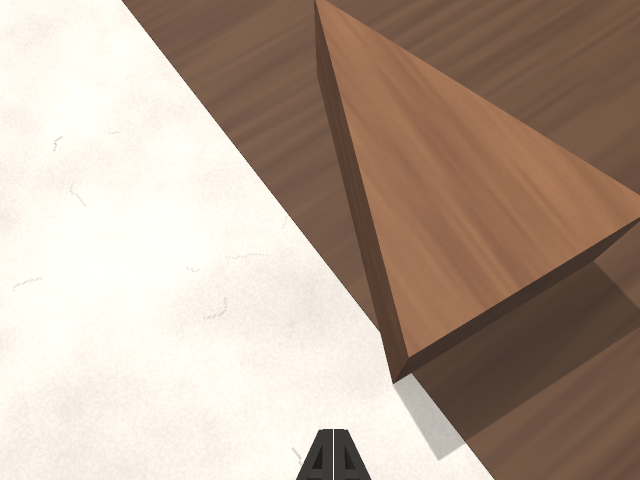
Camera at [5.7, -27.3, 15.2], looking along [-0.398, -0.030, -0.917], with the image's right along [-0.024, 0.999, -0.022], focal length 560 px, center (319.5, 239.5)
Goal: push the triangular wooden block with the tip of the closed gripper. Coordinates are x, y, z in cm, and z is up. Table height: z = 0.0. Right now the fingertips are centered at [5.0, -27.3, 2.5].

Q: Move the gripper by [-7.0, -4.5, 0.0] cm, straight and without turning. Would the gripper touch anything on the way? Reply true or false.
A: false
